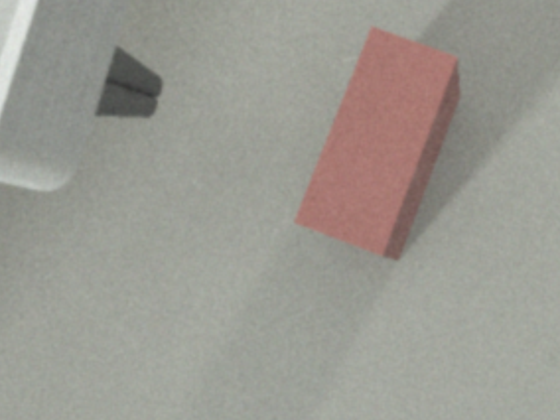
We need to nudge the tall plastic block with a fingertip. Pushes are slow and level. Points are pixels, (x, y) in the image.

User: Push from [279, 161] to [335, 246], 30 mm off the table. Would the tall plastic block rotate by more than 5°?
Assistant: Yes.
